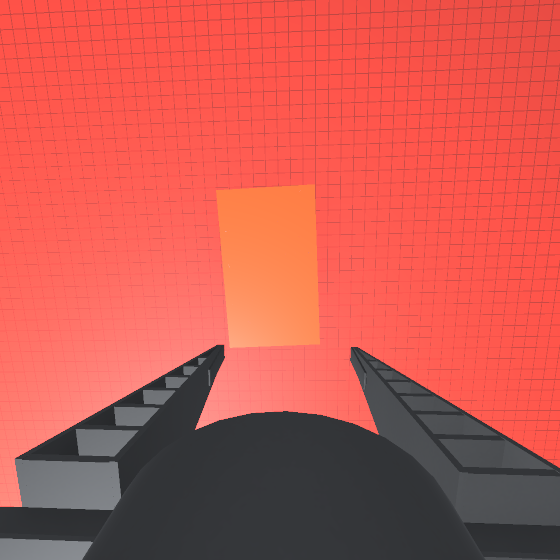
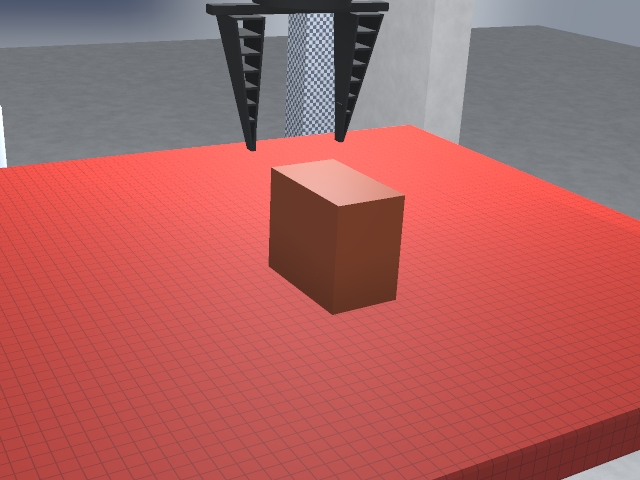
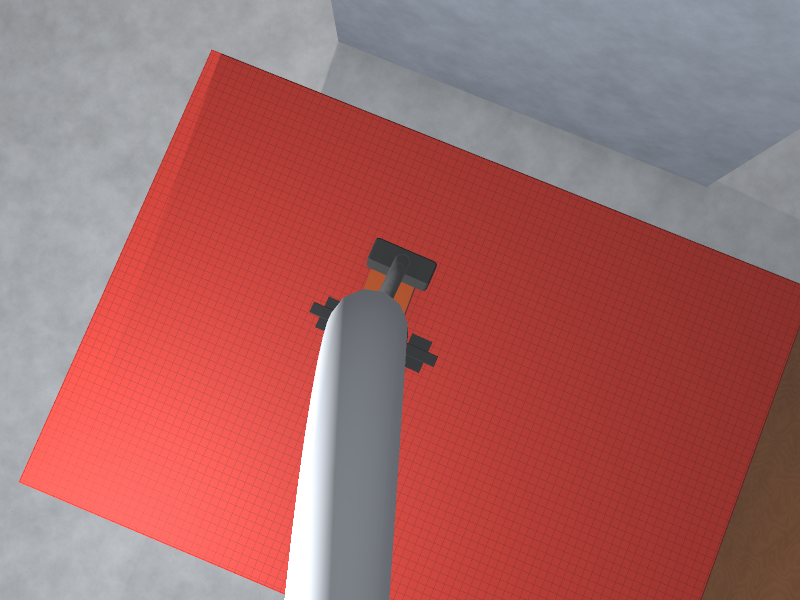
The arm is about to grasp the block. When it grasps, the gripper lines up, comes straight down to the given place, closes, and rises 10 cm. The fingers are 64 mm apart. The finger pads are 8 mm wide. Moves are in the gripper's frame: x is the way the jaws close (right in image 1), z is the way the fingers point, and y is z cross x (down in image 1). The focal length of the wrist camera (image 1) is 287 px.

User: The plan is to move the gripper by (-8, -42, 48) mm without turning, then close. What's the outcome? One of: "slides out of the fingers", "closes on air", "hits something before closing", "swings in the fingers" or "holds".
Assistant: holds
